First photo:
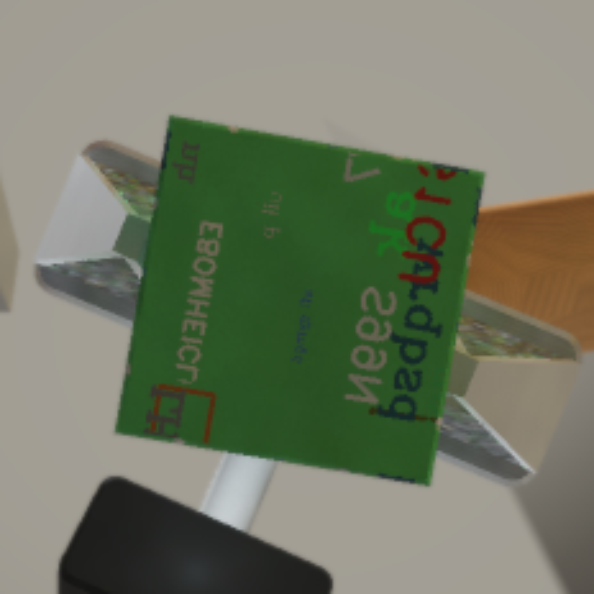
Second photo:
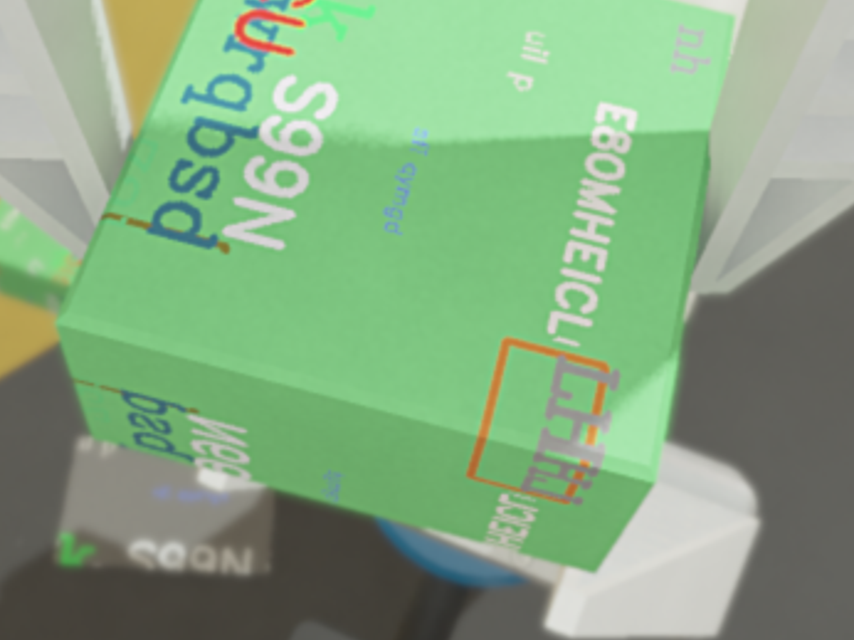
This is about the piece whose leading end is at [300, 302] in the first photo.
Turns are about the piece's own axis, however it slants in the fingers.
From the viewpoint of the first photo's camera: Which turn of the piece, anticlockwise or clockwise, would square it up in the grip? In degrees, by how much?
13° clockwise
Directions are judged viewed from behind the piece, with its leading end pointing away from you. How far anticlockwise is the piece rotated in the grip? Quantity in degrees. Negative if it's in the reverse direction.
-13
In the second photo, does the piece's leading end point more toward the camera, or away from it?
away
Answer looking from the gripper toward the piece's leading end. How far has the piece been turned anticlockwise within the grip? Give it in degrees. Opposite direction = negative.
-13
